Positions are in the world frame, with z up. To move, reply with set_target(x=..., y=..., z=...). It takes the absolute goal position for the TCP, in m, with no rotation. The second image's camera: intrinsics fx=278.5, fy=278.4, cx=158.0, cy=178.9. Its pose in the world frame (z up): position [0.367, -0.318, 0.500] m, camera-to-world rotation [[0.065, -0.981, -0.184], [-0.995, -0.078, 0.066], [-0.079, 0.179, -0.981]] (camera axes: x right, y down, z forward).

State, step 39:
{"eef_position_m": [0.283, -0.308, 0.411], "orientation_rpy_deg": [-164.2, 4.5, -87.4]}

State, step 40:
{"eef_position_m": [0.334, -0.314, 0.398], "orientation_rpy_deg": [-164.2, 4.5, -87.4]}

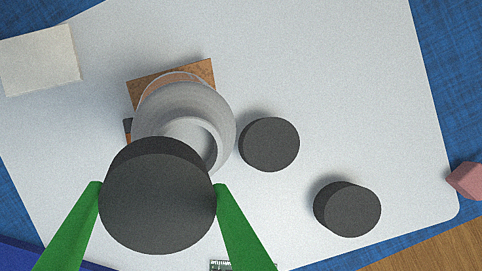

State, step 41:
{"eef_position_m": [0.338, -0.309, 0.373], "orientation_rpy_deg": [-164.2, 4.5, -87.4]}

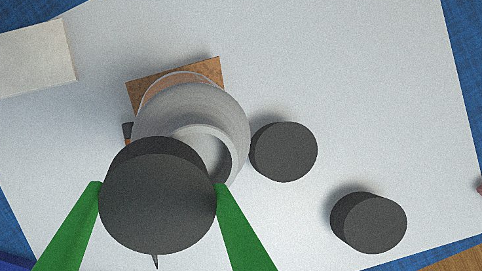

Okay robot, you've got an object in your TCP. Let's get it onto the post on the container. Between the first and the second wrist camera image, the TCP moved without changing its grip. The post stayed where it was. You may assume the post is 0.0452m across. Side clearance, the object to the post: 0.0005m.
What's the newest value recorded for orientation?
[-164.2, 4.5, -87.4]

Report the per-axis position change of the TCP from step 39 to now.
[0.055, -0.001, -0.038]

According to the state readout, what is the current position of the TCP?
[0.338, -0.309, 0.373]
